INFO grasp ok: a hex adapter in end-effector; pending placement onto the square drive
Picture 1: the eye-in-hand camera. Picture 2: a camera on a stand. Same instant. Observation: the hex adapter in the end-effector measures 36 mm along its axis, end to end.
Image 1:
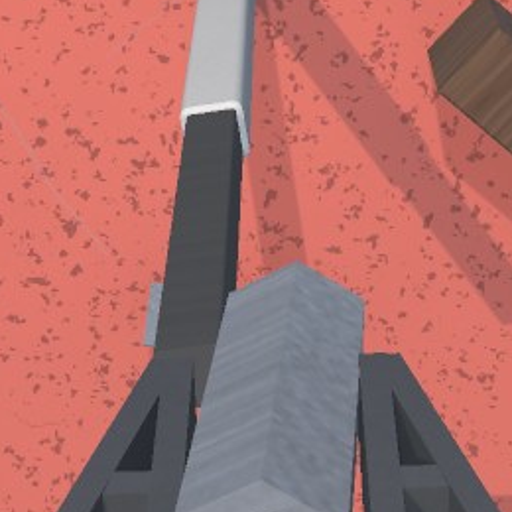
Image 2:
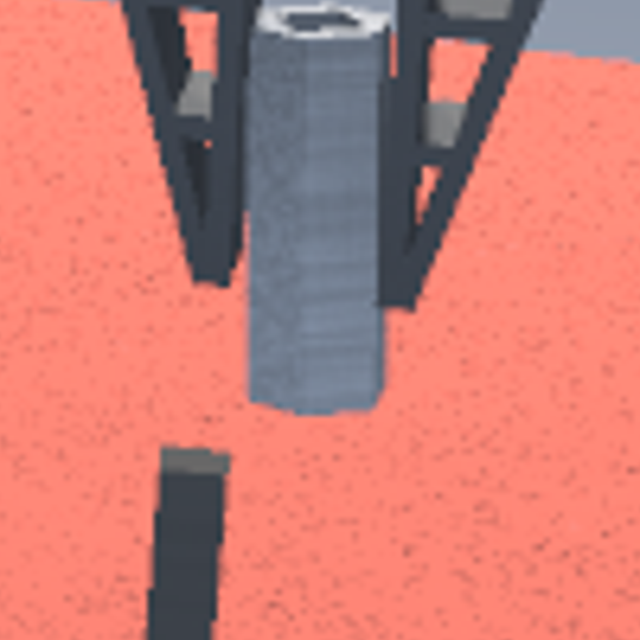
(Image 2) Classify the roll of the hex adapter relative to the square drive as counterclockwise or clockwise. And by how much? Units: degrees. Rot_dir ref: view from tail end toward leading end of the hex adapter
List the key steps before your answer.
Across its leading end, its midline runs from (249,401) to (382,389)
Matched to the square drive, that would run from (245,393) to (387,397)
So it's rolled about 20° counterclockwise
So: counterclockwise, 20°
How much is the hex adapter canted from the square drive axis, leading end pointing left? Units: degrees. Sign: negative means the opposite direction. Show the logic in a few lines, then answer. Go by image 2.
Leading end at (316,395)
30 mm back along its center line: (318,83)
If it were straight, that would be at (344,87)
The difference has a component of 26.1 px left
At about 11.23 px/mm, that's 26.1 / 11.23 = 2.3 mm
Its tail end leans asin(2.3 / 30) = 4° that way, so its leading end points right
So: -4
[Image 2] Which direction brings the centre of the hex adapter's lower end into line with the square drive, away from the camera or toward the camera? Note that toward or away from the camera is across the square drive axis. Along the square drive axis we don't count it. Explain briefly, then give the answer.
Image 2: leading end at (316,395), square drive at (194,460)
Image 1: leading end at (296,330), square drive at (192,377)
Let g be the gap along the axis, d the offset away from image 2's camera, and s the offset to the right in image 2
s ≈ 10.5 mm
In image 2 it looks 7.1 mm out along the axis: 0.93 g + 0.36 d = 7.1
In image 1 it looks -4.9 mm out along the axis: 0.49 g - 0.85 d - 0.2 s = -4.9
Solving: g = 5.2 mm, d = 6.3 mm
So: toward
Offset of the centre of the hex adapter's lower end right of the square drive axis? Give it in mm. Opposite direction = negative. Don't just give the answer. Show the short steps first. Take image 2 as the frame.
Leading end at (316,395), square drive at (194,460)
Gap along the axis ≈ 5.3 mm
Pushed straight on, it lands at (311,448)
Its miss has a component of 115.3 px right
Scale that way ≈ 11.01 px/mm
Offset = 115.3 / 11.01 = 10.5 mm
So: 10.5
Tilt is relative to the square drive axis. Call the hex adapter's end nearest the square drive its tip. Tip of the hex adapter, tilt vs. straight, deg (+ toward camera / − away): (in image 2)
2°
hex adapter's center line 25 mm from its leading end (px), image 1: (272,482)
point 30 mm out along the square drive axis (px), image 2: (220,151)
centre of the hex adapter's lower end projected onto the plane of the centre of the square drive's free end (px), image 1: (295,303)
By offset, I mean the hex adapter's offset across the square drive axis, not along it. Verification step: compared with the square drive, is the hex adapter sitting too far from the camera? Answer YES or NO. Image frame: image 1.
NO
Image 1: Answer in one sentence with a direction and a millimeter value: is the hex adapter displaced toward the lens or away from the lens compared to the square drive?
It is displaced 8.0 mm toward the lens.
